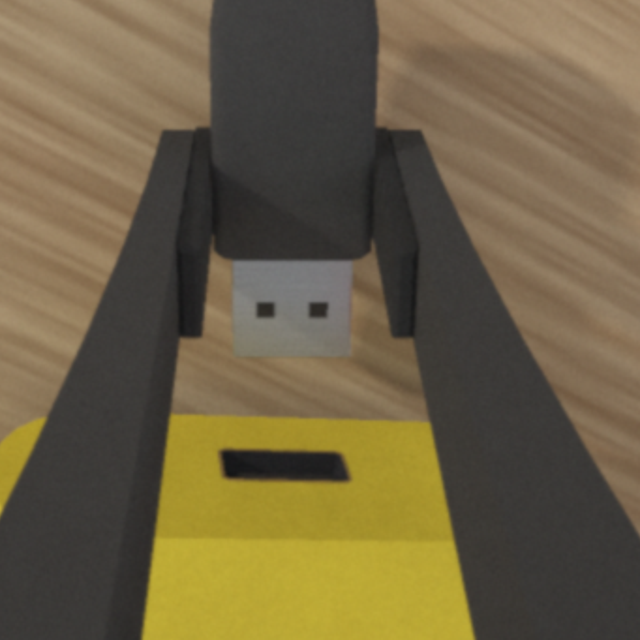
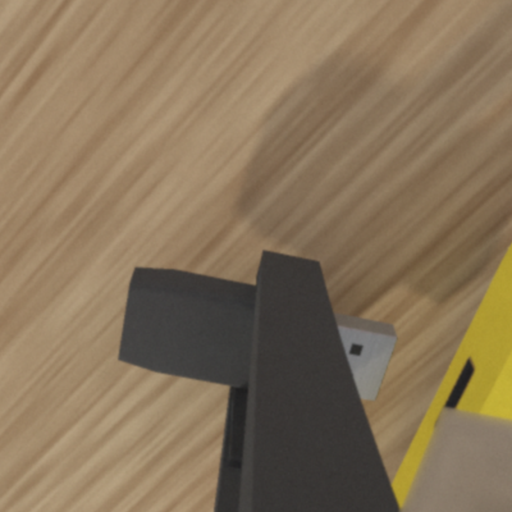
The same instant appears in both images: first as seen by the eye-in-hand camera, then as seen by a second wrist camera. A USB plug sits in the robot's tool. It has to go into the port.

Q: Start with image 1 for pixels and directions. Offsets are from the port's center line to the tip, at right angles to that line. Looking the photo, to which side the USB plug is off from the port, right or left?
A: Left

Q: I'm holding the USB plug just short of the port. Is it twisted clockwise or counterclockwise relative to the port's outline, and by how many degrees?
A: Clockwise, 7 degrees.

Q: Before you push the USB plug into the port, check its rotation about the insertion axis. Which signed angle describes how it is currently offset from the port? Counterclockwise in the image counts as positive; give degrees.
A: -7°

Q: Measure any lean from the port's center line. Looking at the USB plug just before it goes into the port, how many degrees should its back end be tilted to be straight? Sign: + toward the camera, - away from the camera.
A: -9°

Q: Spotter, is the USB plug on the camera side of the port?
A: No

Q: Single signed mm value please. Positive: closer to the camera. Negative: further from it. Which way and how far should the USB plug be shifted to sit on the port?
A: 4

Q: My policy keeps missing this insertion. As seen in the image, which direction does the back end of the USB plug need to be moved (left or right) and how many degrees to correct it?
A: Right, 6 degrees

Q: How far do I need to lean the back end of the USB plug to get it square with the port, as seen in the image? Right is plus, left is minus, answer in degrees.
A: 6°
